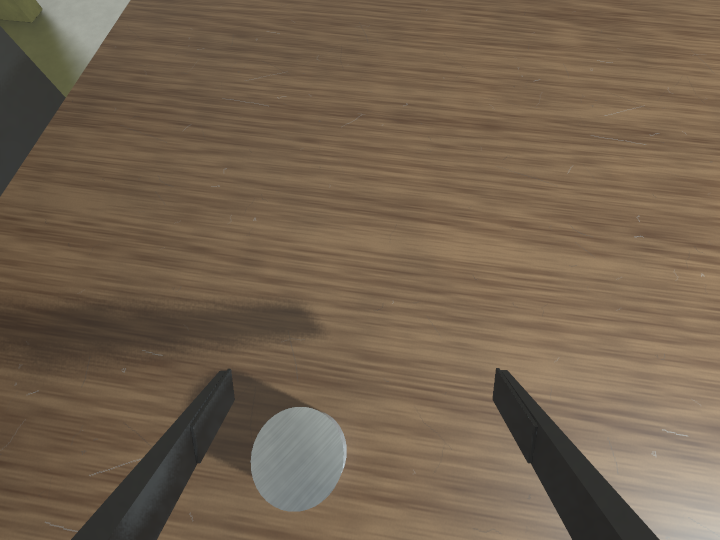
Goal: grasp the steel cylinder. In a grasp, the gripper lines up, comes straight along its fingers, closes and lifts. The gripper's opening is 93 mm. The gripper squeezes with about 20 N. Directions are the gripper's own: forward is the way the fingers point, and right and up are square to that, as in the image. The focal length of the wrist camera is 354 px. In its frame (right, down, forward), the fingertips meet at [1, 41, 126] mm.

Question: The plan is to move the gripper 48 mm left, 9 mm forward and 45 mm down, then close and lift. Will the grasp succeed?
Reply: Yes

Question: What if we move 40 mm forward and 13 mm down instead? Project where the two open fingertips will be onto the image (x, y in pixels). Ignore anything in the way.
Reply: [265, 357] and [461, 357]
